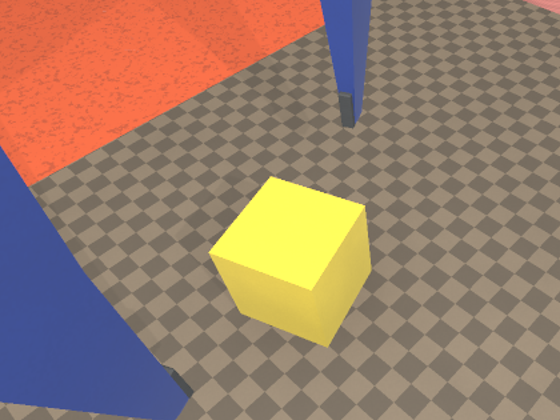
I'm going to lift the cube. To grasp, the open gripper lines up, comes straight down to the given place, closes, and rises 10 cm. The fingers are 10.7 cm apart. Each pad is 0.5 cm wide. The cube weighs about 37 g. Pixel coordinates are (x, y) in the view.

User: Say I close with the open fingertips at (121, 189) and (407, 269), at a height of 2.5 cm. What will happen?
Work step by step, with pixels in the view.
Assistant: Way in: clear.
The fingers overlap it by 1.0 cm from their tips.
Width at the pads: 3.4 cm
Once gripped, the pads press on it head-on.
Weight: about 37 g
Center of mass: (299, 262), 0.4 cm horizontally from the middle of where it's gripped
The pads can hold that.
Answer: It's held firmly, and lifts cleanly.
